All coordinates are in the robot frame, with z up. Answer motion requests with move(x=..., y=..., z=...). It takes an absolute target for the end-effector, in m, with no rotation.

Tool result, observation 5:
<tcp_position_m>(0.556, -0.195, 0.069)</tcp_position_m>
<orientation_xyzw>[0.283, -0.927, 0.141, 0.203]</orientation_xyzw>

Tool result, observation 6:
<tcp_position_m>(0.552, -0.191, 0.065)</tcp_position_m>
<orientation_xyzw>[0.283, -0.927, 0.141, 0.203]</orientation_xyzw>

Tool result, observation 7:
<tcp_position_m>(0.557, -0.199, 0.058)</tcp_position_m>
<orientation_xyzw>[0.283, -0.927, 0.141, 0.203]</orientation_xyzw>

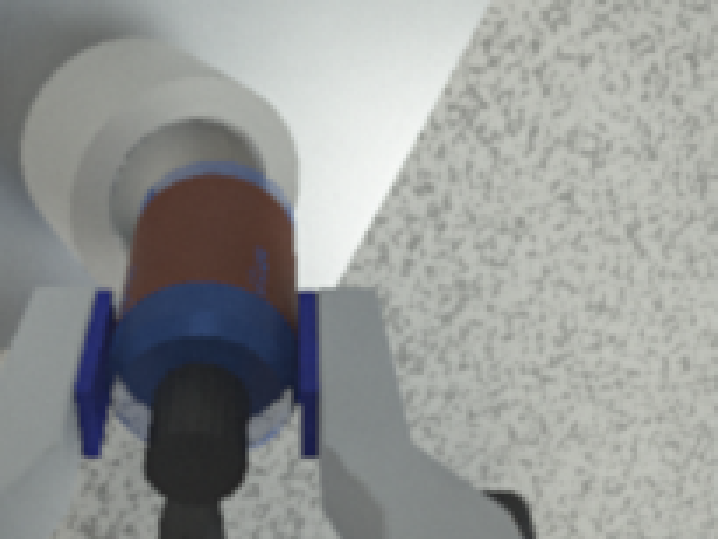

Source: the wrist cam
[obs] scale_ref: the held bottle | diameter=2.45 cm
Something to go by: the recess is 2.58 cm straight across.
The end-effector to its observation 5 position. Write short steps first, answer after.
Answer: Now at (0.557, -0.199, 0.058)
Move by (-0.001, 0.004, 0.011)
x: 0.557 - 0.001 = 0.556
y: -0.199 + 0.004 = -0.195
z: 0.058 + 0.011 = 0.069
So: move(x=0.556, y=-0.195, z=0.069)
